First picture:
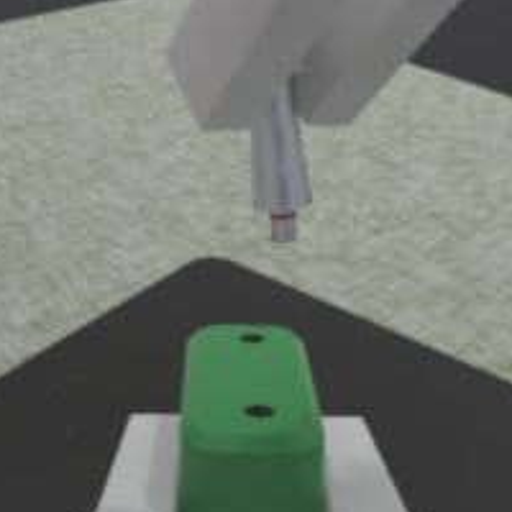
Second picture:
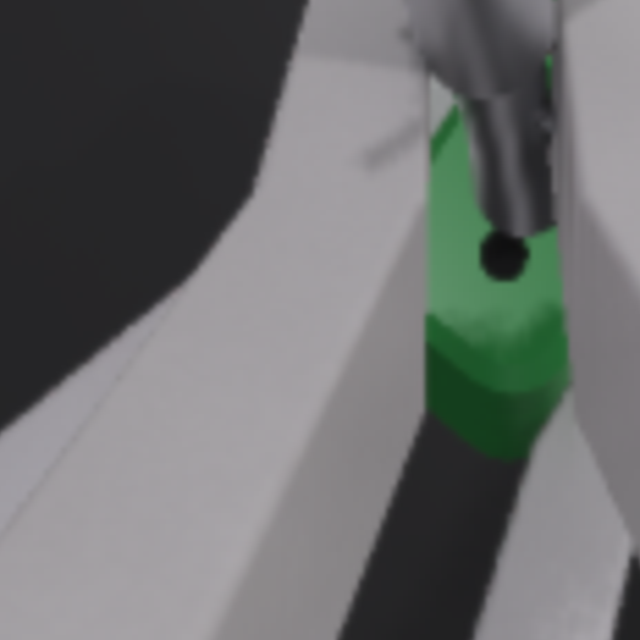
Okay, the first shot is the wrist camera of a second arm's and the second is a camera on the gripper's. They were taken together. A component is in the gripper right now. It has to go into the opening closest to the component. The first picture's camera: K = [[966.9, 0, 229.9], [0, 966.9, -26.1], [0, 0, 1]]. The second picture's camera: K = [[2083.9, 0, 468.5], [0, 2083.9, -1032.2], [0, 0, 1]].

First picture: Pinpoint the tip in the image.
[285, 239]
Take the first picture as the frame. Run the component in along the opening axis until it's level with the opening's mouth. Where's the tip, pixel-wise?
[283, 415]
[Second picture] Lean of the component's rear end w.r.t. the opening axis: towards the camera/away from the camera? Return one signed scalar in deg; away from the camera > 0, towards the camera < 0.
+1
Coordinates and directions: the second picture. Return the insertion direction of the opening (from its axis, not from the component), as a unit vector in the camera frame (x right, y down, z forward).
[0.00, 0.73, 0.68]
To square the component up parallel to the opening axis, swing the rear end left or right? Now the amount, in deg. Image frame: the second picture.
Right, 7°
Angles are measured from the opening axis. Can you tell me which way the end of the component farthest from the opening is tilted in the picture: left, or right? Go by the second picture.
Left
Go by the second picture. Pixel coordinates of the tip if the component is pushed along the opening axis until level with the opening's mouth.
[526, 290]
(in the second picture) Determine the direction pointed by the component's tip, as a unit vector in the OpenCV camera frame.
[0.12, 0.75, 0.65]
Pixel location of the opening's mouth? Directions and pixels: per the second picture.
[503, 254]
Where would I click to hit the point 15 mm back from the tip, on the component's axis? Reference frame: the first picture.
[275, 133]
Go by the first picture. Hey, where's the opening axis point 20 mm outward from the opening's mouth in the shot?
[261, 268]
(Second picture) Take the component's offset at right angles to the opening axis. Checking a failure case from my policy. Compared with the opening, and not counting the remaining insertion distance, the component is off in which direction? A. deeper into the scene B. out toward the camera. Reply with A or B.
B
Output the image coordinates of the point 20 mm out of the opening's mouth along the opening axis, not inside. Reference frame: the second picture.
[505, 178]
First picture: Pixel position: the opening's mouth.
[259, 411]
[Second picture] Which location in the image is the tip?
[531, 198]
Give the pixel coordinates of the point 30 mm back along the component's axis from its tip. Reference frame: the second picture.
[490, 44]
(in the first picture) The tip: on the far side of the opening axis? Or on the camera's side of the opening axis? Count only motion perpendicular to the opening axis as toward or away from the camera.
Camera's side
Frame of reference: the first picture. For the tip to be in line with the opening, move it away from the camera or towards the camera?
Away
